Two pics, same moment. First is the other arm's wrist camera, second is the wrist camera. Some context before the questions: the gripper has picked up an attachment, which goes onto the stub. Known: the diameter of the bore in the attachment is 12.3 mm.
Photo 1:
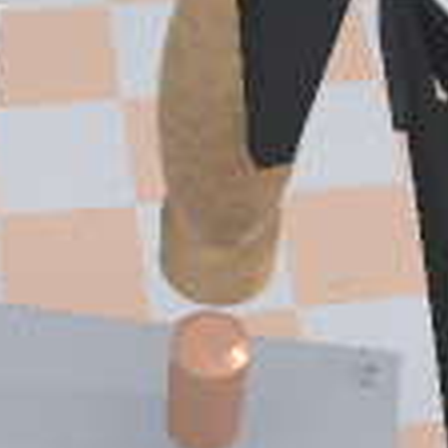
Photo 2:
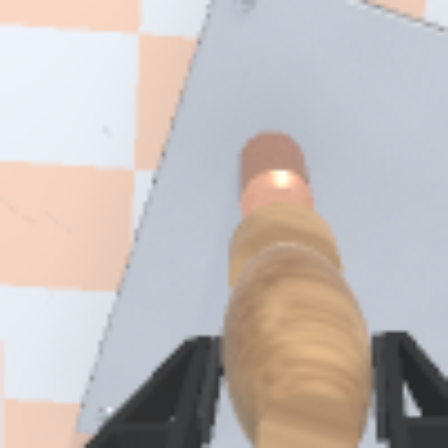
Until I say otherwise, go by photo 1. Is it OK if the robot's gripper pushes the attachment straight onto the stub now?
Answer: Yes. It's lined up and straight, so slide it straight on.
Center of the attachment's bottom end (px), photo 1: (217, 259)
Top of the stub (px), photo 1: (211, 336)
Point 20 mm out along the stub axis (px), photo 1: (218, 259)
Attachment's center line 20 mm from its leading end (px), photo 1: (225, 170)
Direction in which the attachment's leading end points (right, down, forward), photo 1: [0.01, 0.68, 0.73]
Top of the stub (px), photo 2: (277, 209)
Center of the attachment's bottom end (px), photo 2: (282, 253)
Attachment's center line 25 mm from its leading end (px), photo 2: (291, 320)
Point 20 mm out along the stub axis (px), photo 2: (282, 252)
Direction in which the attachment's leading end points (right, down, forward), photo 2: [-0.01, -0.43, 0.90]
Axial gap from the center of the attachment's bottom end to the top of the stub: 0.0202 m
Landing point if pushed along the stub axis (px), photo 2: (277, 209)
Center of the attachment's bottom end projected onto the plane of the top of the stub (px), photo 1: (210, 336)
